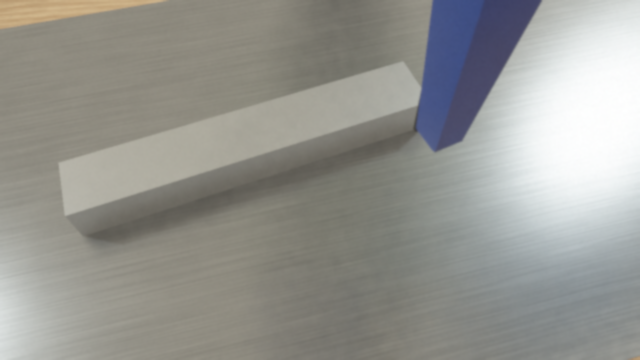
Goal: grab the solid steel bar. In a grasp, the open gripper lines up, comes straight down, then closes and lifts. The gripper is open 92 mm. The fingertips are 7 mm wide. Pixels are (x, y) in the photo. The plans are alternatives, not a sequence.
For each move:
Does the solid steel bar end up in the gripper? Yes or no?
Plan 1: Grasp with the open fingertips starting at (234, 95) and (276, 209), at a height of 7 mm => Yes
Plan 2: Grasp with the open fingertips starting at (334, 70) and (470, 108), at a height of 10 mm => No
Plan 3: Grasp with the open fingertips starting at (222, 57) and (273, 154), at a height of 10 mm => No
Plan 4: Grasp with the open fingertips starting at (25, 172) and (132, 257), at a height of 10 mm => No
